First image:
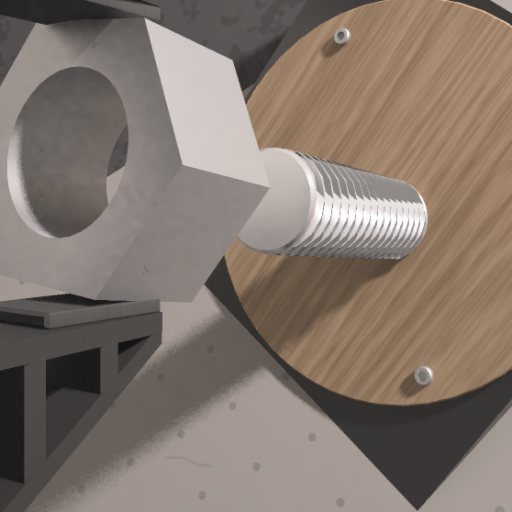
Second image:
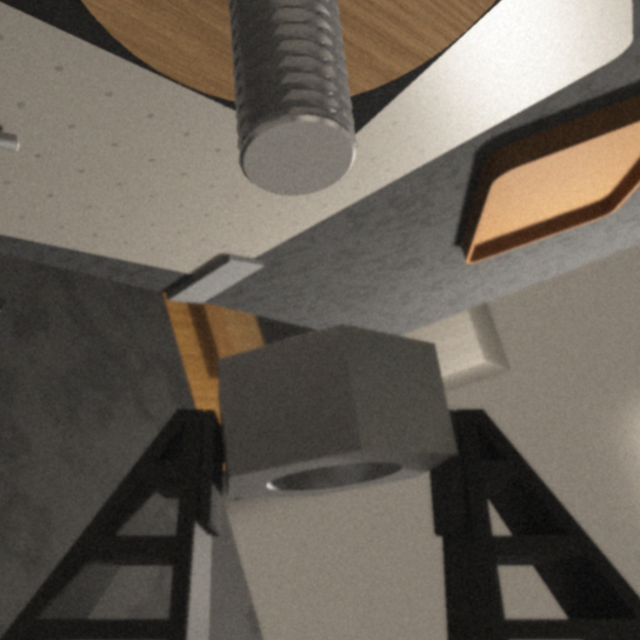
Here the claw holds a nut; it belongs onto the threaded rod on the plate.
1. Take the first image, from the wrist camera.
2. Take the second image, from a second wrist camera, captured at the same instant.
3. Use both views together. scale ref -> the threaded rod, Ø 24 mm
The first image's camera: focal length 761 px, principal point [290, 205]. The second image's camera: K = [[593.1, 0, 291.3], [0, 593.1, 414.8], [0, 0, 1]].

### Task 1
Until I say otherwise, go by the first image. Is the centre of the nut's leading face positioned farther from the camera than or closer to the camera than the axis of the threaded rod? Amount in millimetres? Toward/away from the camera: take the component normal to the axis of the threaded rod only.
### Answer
closer, 6.6 mm
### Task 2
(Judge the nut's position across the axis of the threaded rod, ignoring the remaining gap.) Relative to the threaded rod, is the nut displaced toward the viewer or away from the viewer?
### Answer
Toward the viewer
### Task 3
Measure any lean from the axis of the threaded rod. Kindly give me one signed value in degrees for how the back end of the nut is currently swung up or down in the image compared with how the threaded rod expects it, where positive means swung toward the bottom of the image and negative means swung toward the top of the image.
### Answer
-2.4°
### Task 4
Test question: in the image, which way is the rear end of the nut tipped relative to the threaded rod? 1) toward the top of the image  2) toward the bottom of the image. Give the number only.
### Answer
1
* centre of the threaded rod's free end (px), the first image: [267, 199]
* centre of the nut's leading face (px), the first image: [160, 174]
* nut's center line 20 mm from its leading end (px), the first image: [66, 152]
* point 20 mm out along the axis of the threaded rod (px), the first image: [210, 190]
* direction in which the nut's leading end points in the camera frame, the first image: [0.53, 0.12, 0.84]
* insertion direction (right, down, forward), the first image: [0.52, 0.08, 0.85]
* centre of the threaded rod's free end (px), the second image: [298, 161]
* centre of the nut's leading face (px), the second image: [319, 372]
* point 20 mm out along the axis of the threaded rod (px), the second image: [307, 251]
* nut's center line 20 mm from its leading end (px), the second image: [334, 475]
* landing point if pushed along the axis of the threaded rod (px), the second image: [300, 183]
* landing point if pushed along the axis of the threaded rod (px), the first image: [293, 197]
